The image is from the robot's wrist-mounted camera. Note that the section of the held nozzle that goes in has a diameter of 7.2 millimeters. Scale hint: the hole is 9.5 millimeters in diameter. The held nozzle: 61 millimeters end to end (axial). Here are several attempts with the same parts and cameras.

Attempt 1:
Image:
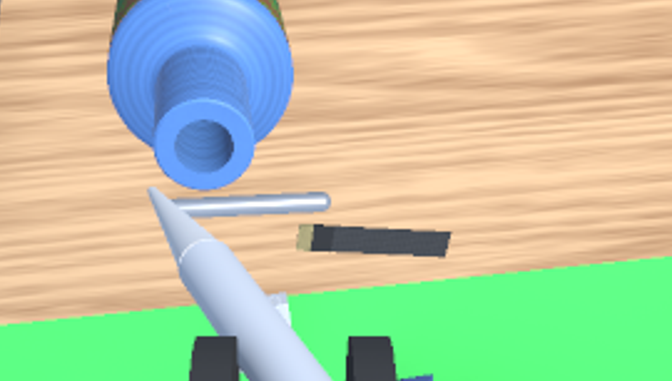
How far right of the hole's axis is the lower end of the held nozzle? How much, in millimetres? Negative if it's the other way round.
-8.2

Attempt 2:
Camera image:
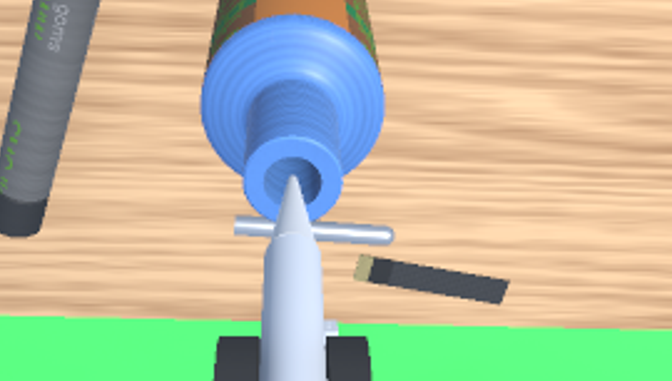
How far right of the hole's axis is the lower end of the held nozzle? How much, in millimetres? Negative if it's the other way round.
0.0

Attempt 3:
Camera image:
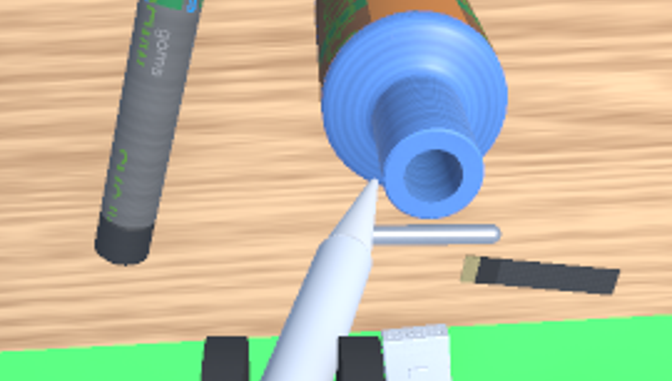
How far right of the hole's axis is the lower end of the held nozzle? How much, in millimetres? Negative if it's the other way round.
-9.4

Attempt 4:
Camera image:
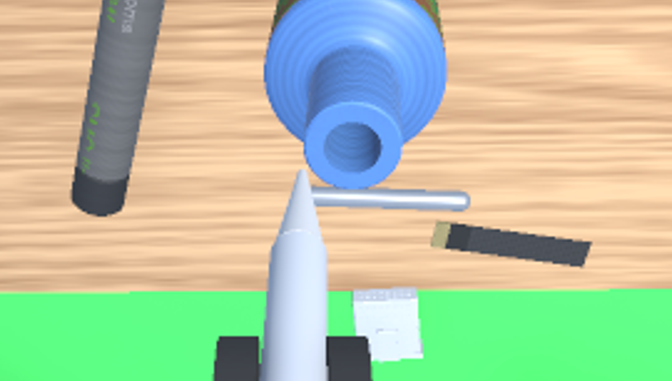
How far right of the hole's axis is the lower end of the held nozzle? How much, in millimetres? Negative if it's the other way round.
-7.8

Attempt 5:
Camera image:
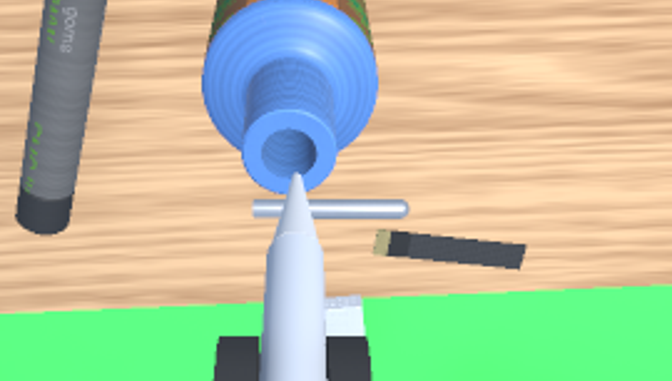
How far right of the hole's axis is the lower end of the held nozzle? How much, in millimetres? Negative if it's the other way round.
1.3

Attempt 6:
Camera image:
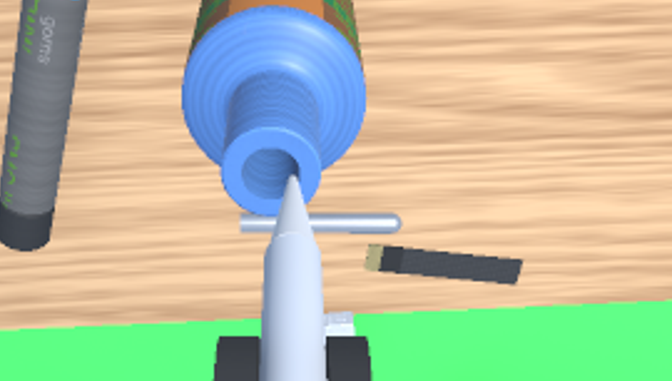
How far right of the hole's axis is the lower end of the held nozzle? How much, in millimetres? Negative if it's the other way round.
3.5

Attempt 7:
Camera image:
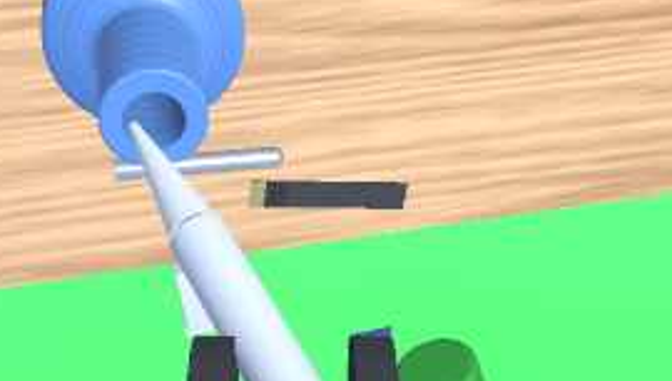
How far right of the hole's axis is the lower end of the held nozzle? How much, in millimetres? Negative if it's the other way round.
-3.1

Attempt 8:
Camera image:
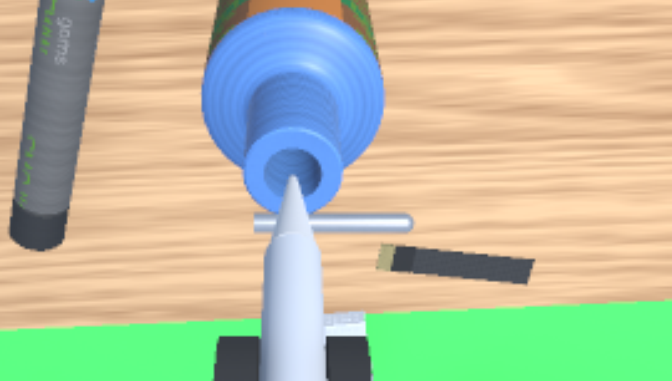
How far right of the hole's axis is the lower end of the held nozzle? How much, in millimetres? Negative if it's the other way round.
0.0
